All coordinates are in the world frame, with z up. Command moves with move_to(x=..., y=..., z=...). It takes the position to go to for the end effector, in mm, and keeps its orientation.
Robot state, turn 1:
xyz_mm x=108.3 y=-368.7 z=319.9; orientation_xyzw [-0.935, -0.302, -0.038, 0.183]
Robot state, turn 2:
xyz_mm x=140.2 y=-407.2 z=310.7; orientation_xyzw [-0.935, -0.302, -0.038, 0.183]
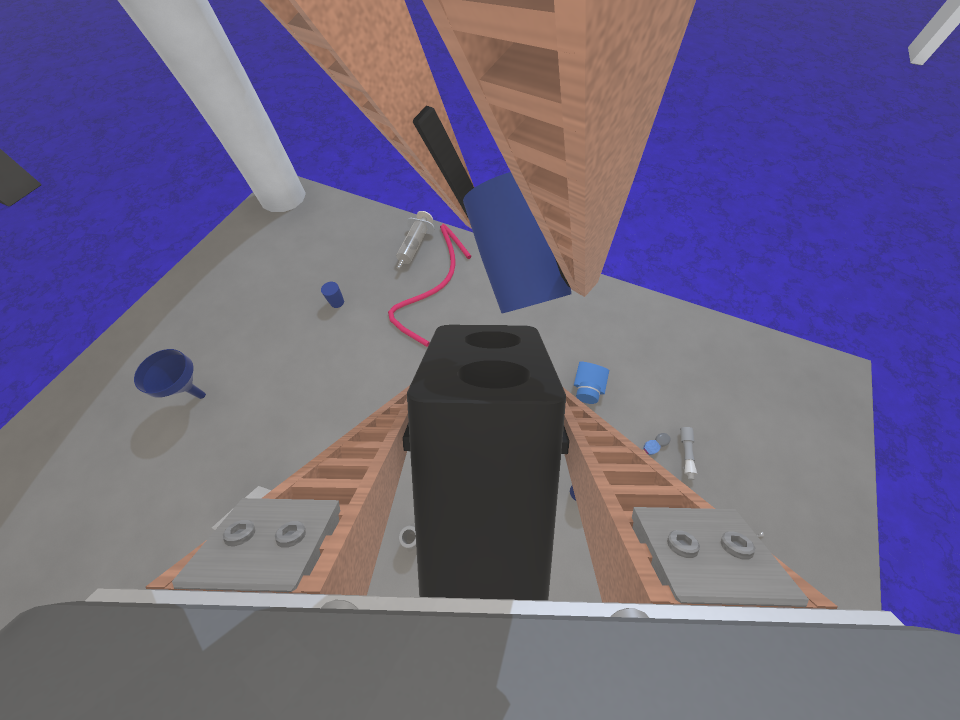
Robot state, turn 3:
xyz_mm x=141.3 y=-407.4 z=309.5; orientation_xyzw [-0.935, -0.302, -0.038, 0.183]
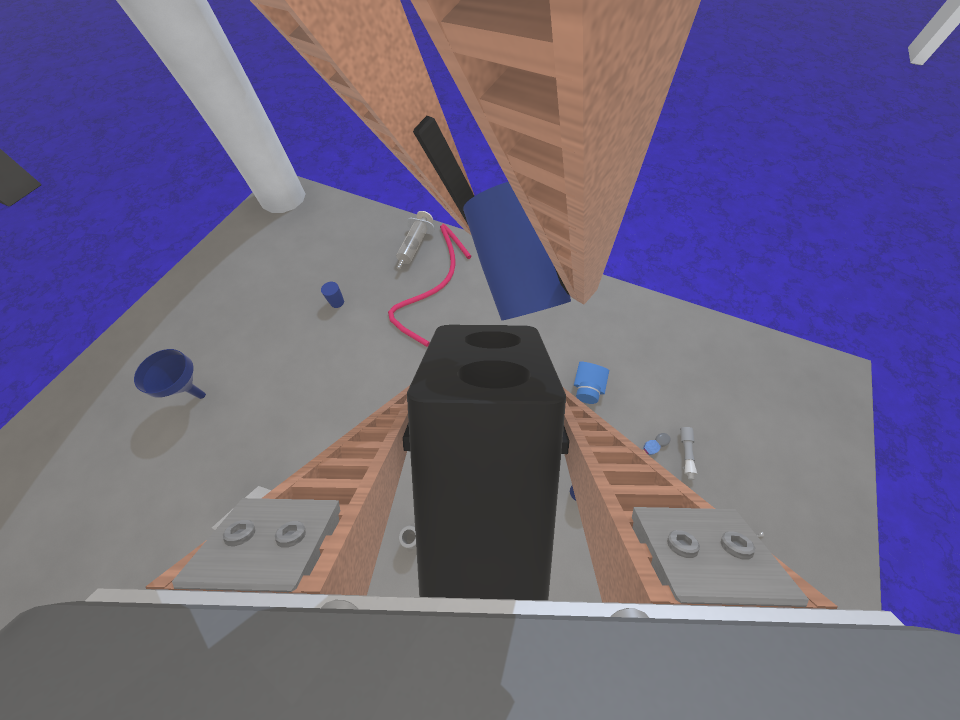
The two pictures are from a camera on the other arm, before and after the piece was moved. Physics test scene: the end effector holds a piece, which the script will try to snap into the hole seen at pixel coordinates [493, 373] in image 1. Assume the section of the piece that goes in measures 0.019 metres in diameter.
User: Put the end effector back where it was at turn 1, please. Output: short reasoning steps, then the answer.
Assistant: Now at x=141.3 y=-407.4 z=309.5
Move by x=-33.0 y=38.7 z=10.4
x: 141.3 - 33.0 = 108.3
y: -407.4 + 38.7 = -368.7
z: 309.5 + 10.4 = 319.9
Answer: move_to(x=108.3, y=-368.7, z=319.9)
